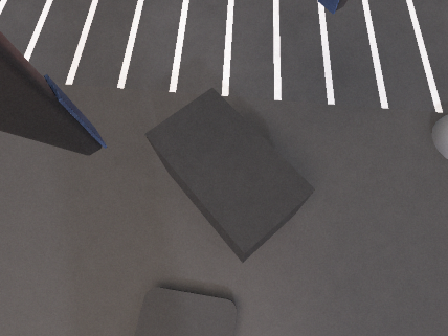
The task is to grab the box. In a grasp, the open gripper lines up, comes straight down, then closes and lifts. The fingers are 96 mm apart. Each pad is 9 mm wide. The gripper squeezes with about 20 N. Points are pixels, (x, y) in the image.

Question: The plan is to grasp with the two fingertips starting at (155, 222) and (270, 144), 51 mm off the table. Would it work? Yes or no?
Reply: Yes
